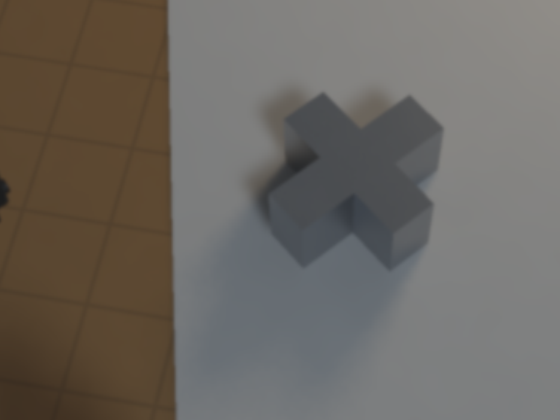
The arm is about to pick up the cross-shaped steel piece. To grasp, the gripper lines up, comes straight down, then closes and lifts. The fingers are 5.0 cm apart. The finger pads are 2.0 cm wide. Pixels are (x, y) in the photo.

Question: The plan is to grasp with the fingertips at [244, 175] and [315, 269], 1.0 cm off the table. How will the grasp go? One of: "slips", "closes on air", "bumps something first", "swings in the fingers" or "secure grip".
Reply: secure grip
